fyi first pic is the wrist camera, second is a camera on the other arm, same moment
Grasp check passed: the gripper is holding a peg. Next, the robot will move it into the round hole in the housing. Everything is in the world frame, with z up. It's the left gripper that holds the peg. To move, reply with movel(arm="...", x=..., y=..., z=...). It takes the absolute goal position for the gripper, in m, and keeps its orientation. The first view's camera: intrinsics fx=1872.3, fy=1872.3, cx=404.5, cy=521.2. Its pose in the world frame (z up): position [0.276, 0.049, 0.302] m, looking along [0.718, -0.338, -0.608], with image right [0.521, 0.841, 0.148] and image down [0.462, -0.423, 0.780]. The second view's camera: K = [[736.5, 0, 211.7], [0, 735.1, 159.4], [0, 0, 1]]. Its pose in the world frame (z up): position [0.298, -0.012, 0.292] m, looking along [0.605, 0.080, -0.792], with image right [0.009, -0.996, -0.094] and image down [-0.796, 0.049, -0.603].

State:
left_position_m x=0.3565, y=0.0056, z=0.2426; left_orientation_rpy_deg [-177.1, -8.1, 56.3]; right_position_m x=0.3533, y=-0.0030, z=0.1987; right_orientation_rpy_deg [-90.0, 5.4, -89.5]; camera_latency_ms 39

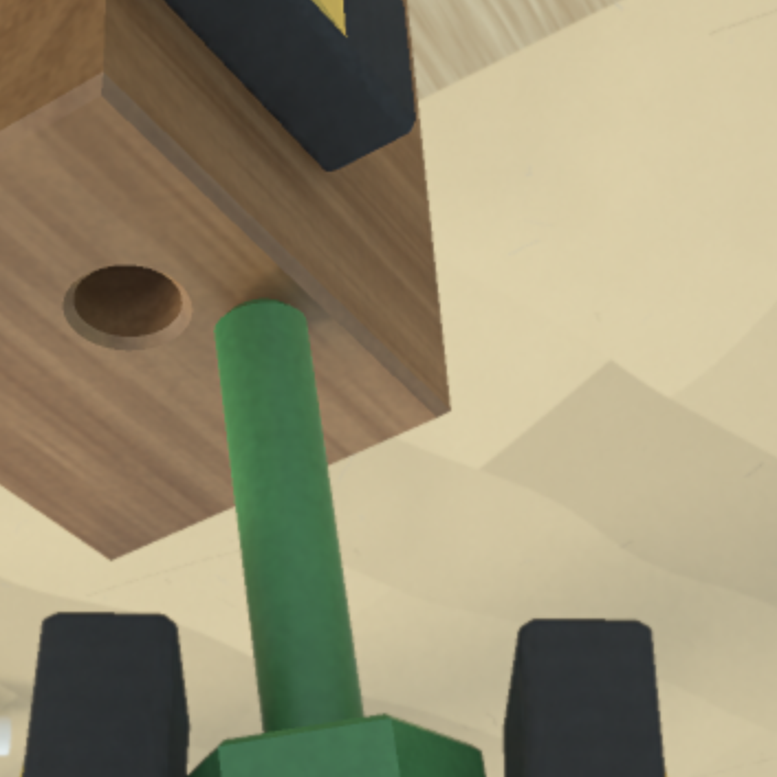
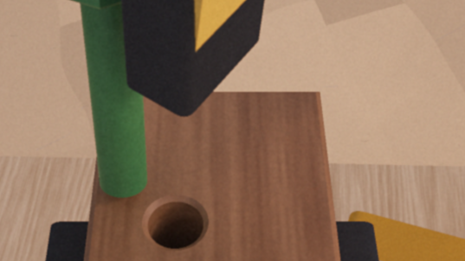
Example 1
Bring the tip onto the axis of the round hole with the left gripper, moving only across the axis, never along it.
movel(arm="left", x=0.3515, y=-0.0010, z=0.2420)

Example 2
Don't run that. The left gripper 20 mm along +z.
movel(arm="left", x=0.3565, y=0.0056, z=0.2626)
